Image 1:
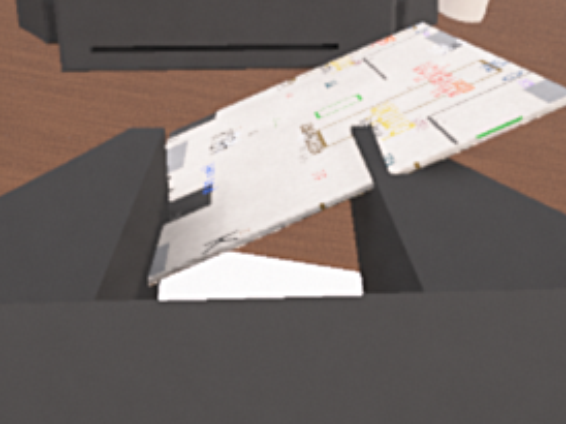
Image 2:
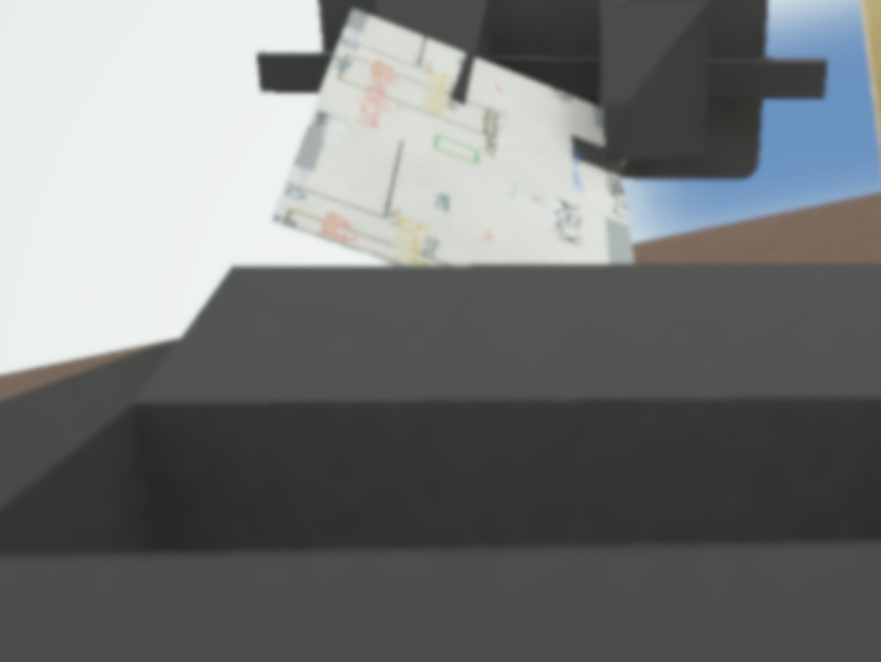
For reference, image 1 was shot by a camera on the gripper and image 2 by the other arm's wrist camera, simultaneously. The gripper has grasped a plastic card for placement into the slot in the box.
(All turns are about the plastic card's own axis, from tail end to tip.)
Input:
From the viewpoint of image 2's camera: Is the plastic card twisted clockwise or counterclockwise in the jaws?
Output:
clockwise
